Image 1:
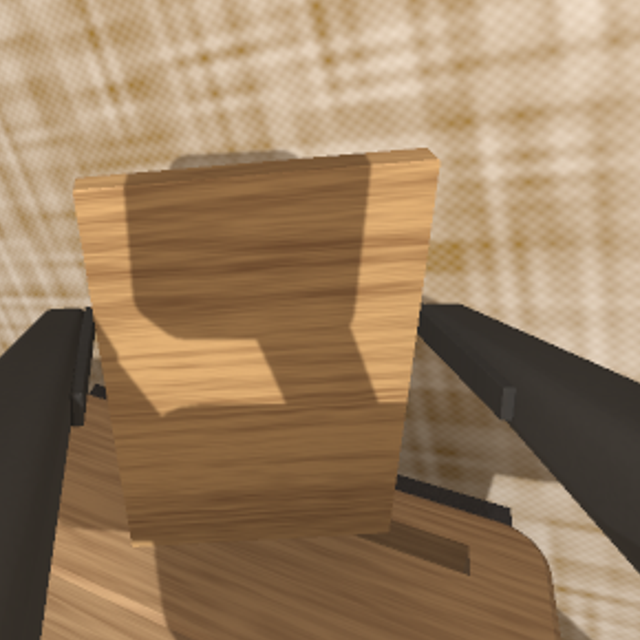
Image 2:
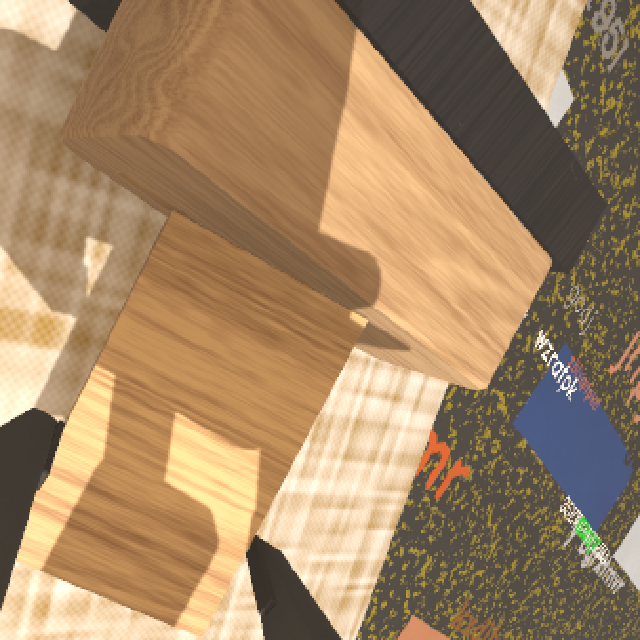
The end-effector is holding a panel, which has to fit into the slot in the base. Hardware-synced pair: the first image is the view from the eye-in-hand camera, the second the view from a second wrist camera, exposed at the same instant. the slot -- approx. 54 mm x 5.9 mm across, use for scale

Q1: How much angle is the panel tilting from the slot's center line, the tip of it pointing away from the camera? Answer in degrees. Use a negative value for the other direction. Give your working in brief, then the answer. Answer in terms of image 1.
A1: If it were straight, the panel would be seen about 31° from end-on
It's seen about 31° from end-on
Its tail end leans 31 - 31 = 0°
=> 0
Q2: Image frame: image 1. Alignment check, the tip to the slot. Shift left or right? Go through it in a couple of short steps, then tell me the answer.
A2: Tip at x=257, y=530, slot at x=324, y=511
Gap along the axis ≈ 0.3 mm
Pushed straight in, it lands at x=257, y=531
Its miss has a component of 67.6 px left
Scale that way ≈ 5.0 px/mm
Offset = 67.6 / 5.0 = 13.5 mm
=> right
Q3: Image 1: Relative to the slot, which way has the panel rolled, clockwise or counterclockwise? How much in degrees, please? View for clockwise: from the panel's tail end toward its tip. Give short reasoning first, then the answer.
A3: Across its tip, its midline runs from x=132, y=537 to x=384, y=523
Matched to the slot, that would run from x=142, y=487 to x=393, y=580
So it's rolled about 24° counterclockwise
=> 24 deg counterclockwise
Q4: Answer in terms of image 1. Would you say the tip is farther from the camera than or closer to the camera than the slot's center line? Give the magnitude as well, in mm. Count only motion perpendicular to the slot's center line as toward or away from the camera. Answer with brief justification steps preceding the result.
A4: Image 1: tip at x=257, y=530, slot at x=324, y=511
Image 2: tip at x=271, y=267, slot at x=212, y=236
Let g be the gap along the axis, d the offset away from image 1's camera, and s the offset to the right in image 1
s ≈ -13.5 mm
In image 1 it looks -6.4 mm out along the axis: 0.54 g + 0.84 d + 0.07 s = -6.4
In image 2 it looks 0.2 mm out along the axis: 0.98 g + 0.19 d - 0.08 s = 0.2
Solving: g = 0.4 mm, d = -6.8 mm
=> 6.8 mm closer
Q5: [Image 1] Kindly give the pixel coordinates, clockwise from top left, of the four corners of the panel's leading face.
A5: x=132, y=527, x=381, y=512, x=388, y=533, x=132, y=547
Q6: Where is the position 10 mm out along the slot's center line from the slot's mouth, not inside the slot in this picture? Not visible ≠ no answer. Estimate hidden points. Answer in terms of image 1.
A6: x=326, y=480
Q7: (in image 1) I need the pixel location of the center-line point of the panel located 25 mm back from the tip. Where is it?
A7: x=255, y=449
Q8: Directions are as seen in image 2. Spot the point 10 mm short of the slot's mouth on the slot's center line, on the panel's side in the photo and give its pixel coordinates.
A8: x=193, y=276
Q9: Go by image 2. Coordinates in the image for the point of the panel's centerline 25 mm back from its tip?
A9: x=221, y=364
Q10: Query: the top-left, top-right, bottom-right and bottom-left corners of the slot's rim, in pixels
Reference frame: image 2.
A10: x=115, y=172, x=129, y=173, x=293, y=289, x=278, y=286
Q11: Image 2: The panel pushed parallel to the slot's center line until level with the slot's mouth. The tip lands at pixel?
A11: x=271, y=265
